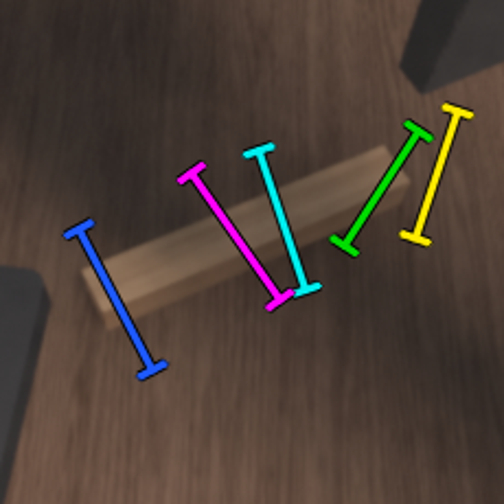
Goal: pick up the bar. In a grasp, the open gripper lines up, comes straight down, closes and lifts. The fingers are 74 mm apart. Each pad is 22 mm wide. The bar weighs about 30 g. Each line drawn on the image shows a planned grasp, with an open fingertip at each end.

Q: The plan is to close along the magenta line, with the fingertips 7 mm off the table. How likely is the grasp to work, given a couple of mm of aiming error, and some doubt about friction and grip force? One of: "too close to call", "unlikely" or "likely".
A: likely
